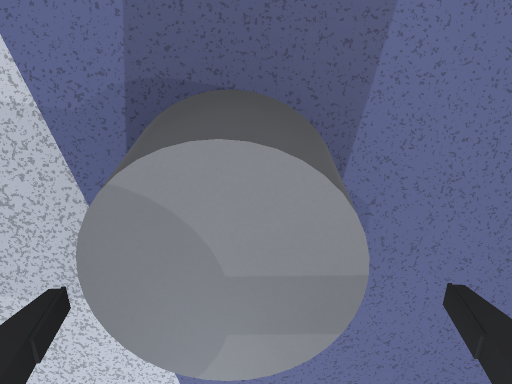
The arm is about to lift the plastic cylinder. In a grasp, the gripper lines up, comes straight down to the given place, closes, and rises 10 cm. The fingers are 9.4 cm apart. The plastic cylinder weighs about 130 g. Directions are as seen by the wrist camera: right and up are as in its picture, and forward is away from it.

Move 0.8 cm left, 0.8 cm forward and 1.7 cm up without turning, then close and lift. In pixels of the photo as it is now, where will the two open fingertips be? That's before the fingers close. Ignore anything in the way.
(54, 228) and (403, 224)

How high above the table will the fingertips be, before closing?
2.0 cm

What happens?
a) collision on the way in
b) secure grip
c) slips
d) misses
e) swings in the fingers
b

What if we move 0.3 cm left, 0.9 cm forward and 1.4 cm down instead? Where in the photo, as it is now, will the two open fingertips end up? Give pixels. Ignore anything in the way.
(70, 341) and (417, 338)

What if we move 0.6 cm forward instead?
(77, 291) and (435, 288)

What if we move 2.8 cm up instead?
(68, 185) and (444, 182)

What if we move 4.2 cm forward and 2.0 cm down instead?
(120, 325) and (392, 323)
